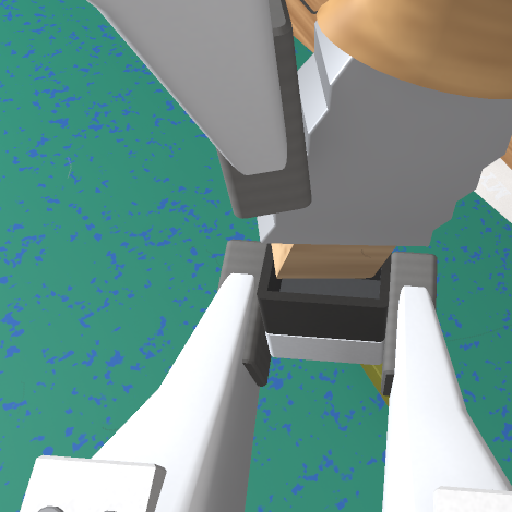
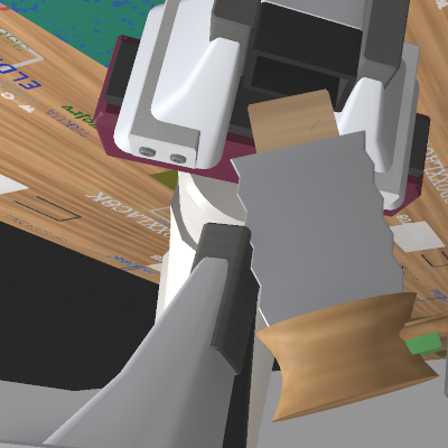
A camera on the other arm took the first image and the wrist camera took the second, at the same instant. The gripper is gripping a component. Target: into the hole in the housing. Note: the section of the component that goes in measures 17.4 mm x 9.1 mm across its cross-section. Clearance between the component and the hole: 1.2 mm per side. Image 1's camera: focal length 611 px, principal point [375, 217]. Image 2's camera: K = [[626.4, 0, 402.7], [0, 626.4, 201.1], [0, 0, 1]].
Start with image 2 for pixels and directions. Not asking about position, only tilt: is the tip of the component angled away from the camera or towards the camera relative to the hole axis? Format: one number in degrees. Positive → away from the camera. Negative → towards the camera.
-1
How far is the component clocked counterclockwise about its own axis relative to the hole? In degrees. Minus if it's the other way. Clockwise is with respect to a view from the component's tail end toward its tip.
17
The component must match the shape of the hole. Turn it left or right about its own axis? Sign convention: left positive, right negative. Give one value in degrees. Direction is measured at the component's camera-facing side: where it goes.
-17
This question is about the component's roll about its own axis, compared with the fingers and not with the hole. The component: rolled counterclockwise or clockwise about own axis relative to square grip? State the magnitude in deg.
1° clockwise
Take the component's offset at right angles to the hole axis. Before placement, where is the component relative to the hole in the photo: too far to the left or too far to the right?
It's too far to the left.
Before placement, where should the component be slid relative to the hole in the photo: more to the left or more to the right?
It should be slid more to the right.
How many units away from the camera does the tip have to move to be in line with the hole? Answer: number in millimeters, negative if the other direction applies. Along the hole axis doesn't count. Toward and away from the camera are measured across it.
-1.5
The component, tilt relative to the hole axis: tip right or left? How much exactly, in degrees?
20° left
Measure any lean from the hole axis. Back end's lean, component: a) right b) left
a
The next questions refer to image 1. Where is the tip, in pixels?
[320, 256]
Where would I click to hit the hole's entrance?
[326, 267]
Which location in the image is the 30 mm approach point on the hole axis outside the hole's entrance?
[320, 152]
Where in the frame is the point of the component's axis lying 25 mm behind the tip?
[374, 166]
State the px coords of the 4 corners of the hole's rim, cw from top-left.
[277, 238], [382, 245], [379, 299], [267, 290]
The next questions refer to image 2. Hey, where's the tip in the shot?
[290, 106]
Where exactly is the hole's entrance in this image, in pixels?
[298, 82]
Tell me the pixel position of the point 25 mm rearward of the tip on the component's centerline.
[313, 210]
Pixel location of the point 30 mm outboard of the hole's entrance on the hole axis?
[276, 203]
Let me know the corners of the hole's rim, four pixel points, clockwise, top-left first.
[257, 55], [348, 79], [335, 107], [250, 85]
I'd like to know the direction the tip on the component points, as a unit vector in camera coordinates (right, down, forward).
[-0.26, -0.90, 0.34]
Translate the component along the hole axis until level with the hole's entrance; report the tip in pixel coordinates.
[294, 85]
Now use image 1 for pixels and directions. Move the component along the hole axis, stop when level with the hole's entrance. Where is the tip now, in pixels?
[321, 274]
